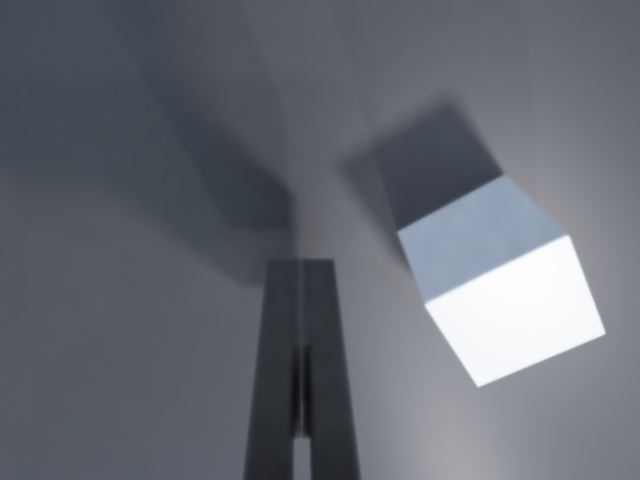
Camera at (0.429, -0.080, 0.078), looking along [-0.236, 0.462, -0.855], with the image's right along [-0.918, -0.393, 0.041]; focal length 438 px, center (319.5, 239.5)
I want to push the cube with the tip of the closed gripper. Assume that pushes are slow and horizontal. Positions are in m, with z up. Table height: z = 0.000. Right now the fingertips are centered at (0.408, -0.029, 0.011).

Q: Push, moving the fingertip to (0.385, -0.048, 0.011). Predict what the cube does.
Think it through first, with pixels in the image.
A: The push goes from (301, 304) to (452, 266).
In the image, it goes mostly right.
The center of mass is at (491, 278).
The push's line passes above the center of mass.
Pushing right, above the center of mass, turns it clockwise.
Answer: It slides, and turns clockwise by about 30° (seen from above).
